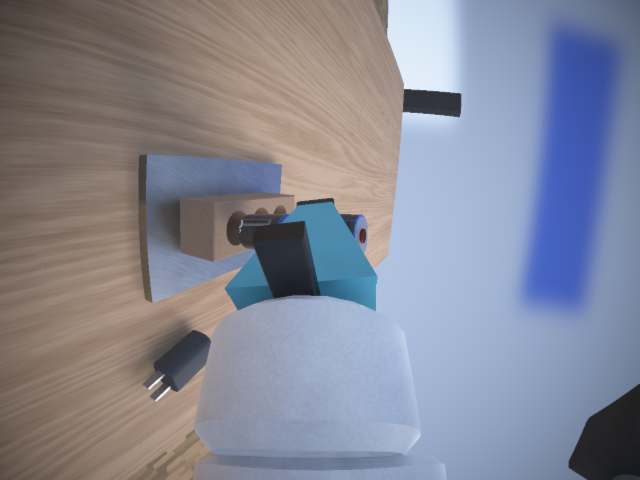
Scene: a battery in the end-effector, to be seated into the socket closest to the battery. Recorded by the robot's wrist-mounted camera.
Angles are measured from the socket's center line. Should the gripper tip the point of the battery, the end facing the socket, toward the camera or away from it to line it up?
Toward the camera

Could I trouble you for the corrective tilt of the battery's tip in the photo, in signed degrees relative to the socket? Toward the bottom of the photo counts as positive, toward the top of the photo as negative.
-6°
